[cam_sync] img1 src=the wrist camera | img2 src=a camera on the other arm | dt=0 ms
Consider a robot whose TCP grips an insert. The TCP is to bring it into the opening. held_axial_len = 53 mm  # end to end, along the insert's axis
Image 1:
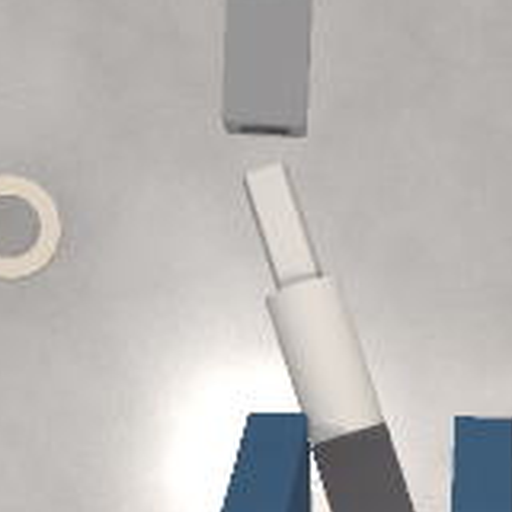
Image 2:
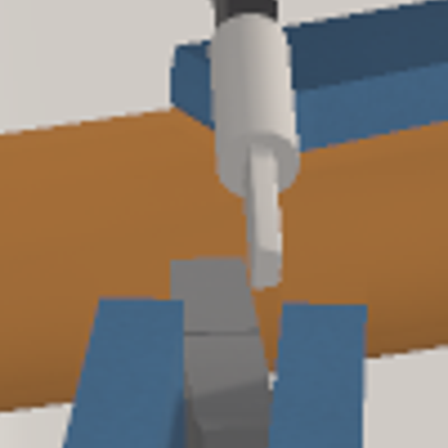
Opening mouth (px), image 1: (264, 130)
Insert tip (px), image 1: (263, 170)
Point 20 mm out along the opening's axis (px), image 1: (255, 356)
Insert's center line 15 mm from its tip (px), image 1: (317, 337)
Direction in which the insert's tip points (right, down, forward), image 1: [-0.31, -0.95, 0.03]
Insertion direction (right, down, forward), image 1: [0.04, -1.00, 0.02]
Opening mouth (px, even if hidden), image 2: (206, 304)
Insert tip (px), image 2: (267, 269)
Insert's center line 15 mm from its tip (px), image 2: (255, 126)
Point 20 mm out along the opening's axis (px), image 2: (185, 190)
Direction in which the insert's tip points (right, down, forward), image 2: [0.08, 0.76, -0.64]
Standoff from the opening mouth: 5 mm
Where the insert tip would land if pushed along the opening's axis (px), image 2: (274, 297)
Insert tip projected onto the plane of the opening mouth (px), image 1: (265, 116)
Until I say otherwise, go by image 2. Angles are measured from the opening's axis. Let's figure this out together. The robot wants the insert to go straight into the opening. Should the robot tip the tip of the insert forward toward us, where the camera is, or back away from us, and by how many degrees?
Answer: Forward toward us, 19 degrees.
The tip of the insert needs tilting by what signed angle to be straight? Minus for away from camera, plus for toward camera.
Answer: +19°
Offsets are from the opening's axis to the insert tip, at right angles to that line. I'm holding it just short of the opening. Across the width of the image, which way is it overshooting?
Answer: To the right.
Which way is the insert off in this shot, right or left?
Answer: It's off to the right.
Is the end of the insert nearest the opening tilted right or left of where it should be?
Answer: left
